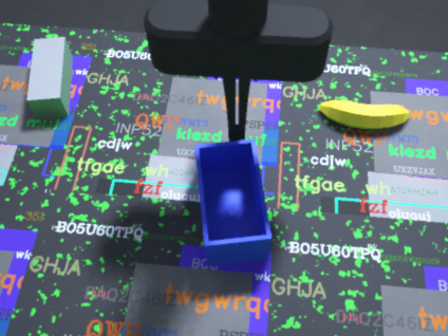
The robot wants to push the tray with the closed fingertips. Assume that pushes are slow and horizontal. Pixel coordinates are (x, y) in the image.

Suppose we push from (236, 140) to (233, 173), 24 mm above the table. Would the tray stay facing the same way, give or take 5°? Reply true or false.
true
